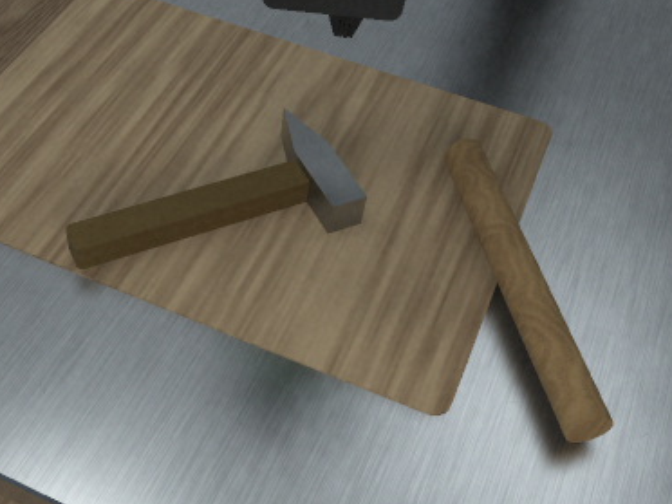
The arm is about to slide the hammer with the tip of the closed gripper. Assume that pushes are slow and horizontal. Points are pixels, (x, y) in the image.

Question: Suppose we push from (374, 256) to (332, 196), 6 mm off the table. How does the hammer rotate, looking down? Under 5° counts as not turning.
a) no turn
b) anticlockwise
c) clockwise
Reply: b

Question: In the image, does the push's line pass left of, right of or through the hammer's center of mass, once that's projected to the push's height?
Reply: Right of it

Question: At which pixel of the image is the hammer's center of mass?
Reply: (307, 179)

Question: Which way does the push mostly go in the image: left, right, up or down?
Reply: up
